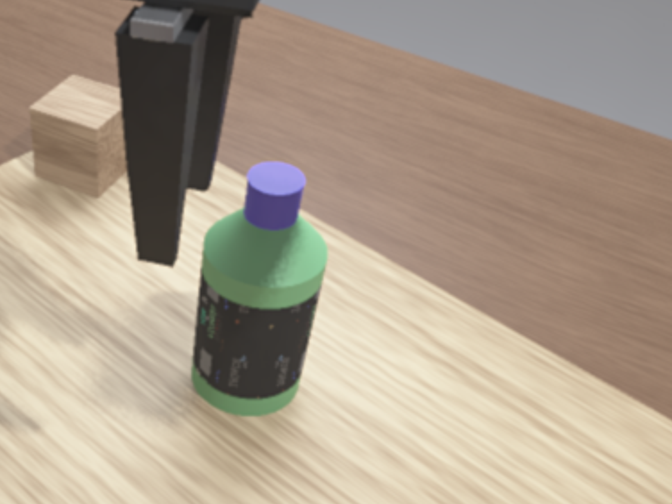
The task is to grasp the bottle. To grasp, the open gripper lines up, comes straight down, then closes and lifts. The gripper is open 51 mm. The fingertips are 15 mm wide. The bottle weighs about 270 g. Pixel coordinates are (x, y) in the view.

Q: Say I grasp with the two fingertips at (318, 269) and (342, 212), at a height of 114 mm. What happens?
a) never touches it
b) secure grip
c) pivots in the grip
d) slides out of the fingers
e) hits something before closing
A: a
